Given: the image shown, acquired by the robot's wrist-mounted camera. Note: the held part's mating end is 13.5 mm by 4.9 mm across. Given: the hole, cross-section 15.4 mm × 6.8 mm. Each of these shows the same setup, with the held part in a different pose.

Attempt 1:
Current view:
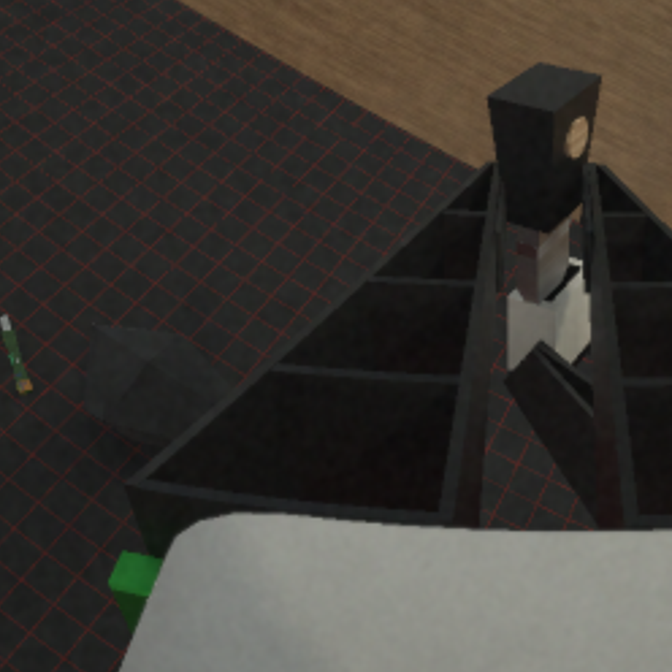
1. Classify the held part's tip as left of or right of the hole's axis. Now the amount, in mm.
Left, 2.2 mm
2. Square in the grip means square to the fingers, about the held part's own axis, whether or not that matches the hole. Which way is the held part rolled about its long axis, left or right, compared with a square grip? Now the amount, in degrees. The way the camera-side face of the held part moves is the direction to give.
Left, 28 degrees
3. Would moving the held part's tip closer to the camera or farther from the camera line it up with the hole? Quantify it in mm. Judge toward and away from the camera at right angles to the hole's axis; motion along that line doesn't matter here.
Farther, 4.6 mm
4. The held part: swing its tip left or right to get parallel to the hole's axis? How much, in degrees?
0 degrees
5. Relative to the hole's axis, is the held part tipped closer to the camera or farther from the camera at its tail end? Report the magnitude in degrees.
0 degrees
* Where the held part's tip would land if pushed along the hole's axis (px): [542, 292]

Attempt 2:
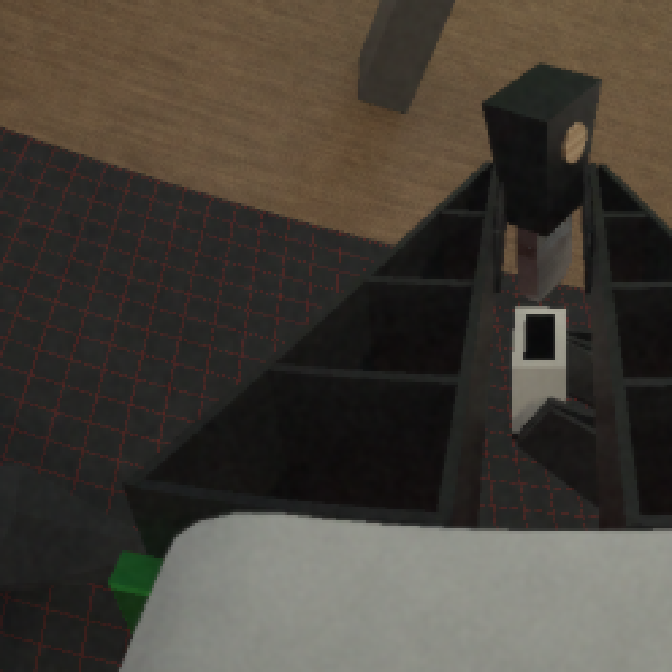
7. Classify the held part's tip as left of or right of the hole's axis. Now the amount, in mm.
Right, 0.8 mm
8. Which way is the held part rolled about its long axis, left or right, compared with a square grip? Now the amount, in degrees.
Left, 31 degrees
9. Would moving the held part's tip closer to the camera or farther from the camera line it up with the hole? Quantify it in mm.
Closer, 3.1 mm
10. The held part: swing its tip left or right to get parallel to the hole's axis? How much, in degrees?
Left, 1 degree
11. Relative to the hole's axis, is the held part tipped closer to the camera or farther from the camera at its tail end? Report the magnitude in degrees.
Closer, 1 degree
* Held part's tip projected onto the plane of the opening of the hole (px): [544, 327]

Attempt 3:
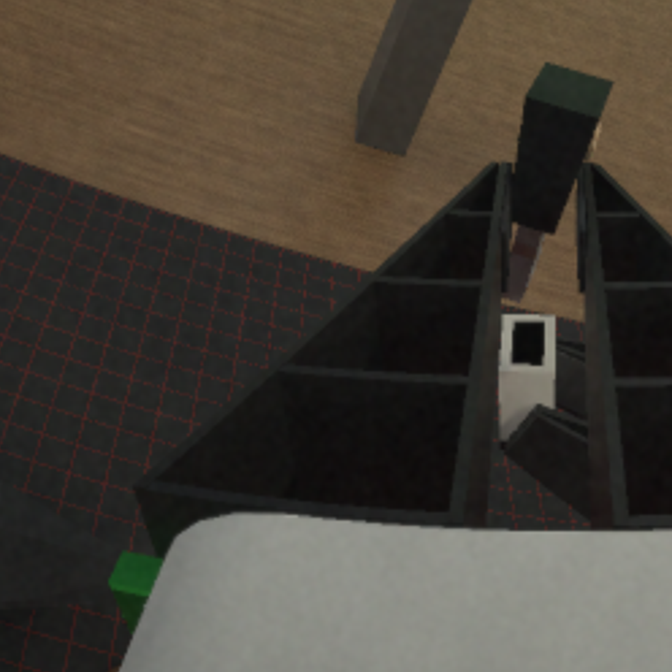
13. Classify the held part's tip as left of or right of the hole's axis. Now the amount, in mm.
Left, 2.5 mm
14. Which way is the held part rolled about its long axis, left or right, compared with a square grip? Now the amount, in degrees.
Left, 11 degrees
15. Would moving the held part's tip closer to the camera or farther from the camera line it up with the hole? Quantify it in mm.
Closer, 5.0 mm
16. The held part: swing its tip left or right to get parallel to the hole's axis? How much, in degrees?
Right, 13 degrees
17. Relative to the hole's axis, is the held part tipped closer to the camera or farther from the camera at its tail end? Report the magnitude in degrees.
0 degrees
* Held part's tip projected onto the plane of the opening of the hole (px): [516, 328]

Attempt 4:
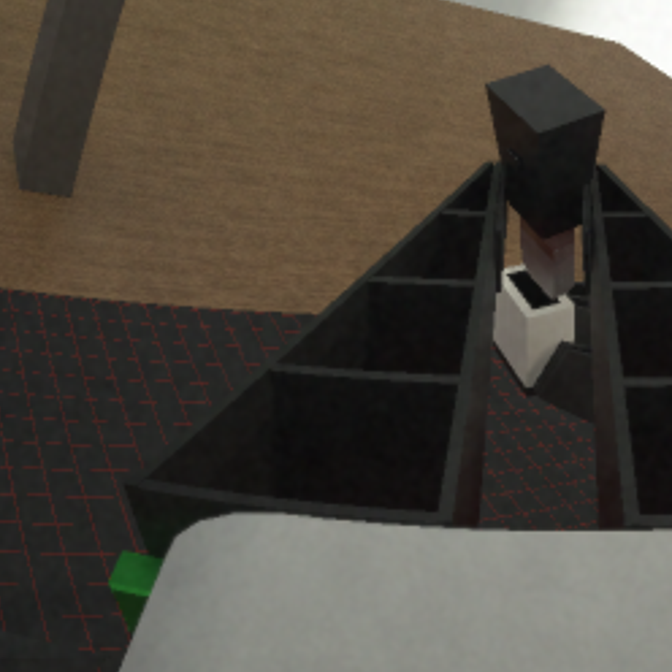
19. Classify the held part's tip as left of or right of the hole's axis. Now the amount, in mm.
Right, 3.2 mm
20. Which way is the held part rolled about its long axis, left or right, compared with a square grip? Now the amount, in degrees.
Right, 32 degrees
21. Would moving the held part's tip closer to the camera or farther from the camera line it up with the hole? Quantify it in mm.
Farther, 7.6 mm
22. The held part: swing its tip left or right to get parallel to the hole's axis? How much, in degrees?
Left, 2 degrees
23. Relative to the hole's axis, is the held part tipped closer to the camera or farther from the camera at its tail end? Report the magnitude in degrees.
Closer, 8 degrees
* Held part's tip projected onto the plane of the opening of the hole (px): [546, 308]
